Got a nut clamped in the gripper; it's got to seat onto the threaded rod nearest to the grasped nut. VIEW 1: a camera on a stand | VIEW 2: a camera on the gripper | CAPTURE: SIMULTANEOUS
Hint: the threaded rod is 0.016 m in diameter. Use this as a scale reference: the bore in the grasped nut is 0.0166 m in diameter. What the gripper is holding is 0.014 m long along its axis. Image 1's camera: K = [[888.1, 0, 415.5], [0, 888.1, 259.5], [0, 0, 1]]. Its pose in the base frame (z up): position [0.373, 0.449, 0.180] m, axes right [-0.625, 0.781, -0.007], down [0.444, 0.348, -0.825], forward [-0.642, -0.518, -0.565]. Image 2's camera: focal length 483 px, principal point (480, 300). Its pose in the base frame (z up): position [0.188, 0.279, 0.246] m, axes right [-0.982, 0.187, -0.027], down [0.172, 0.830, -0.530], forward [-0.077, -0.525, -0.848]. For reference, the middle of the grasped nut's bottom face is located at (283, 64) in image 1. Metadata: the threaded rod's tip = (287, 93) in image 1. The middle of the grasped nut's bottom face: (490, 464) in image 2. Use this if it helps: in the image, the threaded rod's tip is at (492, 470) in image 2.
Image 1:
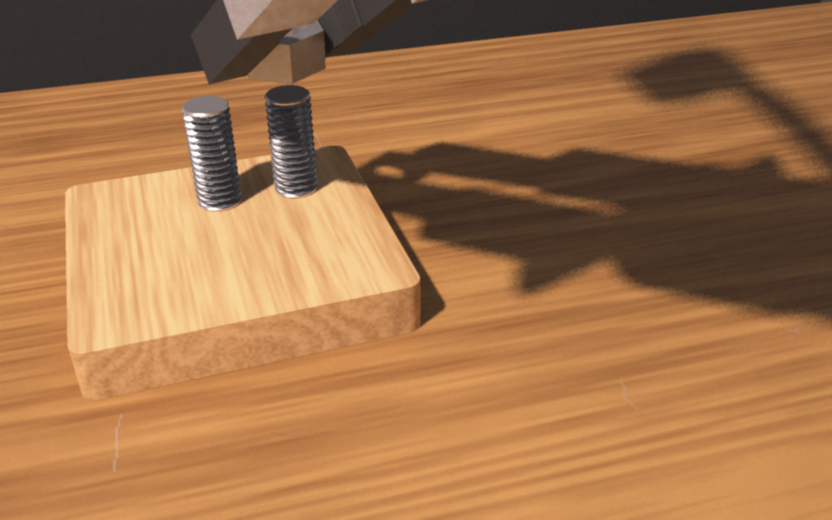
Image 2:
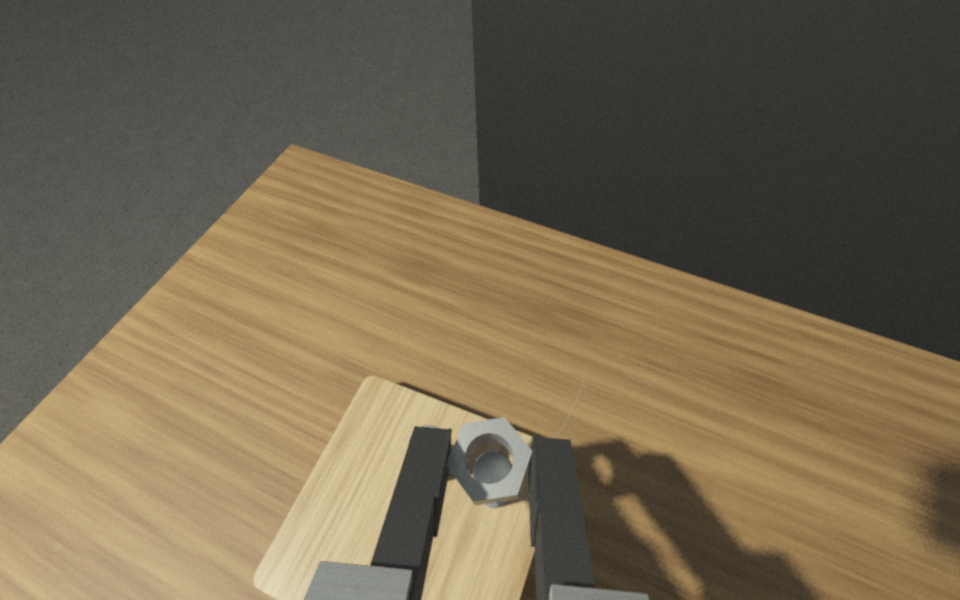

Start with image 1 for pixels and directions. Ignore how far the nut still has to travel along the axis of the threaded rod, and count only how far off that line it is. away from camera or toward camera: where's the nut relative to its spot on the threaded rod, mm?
toward camera, 0.6 mm

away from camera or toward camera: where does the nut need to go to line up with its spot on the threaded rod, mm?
away from camera, 0.6 mm

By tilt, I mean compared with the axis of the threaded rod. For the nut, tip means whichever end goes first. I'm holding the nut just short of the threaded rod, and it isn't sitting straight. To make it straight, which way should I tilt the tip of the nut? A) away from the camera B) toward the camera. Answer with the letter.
B

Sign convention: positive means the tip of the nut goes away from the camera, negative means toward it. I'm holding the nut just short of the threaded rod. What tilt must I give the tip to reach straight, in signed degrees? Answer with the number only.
-4
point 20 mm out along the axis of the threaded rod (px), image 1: (281, 36)
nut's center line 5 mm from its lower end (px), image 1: (281, 50)
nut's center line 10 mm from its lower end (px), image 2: (489, 459)
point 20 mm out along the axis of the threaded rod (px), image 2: (492, 457)
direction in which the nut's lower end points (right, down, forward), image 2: [0.06, 0.47, 0.88]
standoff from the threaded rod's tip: 10.6 mm
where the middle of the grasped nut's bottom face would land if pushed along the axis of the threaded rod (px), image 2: (490, 471)
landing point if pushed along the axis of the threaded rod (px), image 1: (286, 94)

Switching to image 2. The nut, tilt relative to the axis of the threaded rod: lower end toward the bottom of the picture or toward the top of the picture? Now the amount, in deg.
up, 4°

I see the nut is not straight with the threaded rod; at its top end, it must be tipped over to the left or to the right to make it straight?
It must be tipped to the right.
